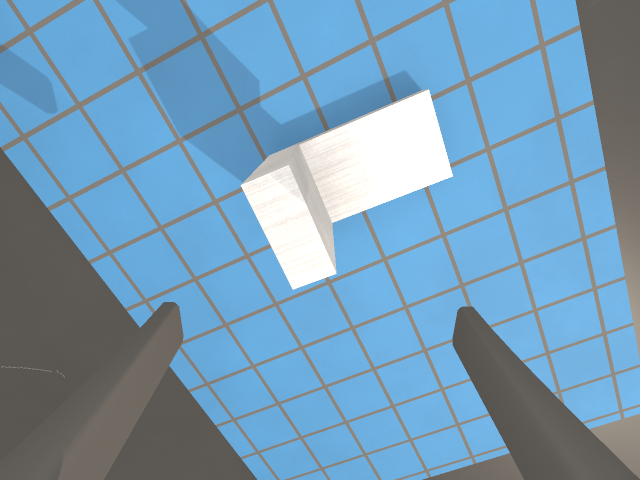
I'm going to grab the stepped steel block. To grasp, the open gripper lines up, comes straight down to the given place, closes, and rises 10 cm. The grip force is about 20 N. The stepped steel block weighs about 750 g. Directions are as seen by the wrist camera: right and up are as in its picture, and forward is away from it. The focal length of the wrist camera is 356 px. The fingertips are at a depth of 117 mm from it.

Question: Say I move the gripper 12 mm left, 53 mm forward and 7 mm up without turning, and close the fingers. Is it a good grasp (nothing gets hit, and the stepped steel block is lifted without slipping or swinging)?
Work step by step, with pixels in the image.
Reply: Open fingertips: (199, 280) and (387, 283)
Their height above the table: 44 mm
Way in: clear.
Between the pads: nothing. They close 4 mm to the side of it.
Answer: No

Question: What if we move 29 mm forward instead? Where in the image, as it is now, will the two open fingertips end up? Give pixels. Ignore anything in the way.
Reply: (208, 305) and (428, 308)

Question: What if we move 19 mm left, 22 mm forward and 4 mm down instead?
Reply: (155, 319) and (385, 322)

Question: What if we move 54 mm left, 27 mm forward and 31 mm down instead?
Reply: (74, 382) and (296, 386)

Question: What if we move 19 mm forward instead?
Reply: (201, 309) and (435, 313)

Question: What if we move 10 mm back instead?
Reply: (168, 328) and (467, 333)

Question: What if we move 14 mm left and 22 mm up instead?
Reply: (138, 253) and (411, 257)

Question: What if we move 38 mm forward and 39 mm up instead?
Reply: (215, 211) and (421, 214)

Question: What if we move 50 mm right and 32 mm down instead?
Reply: (333, 418) and (607, 422)
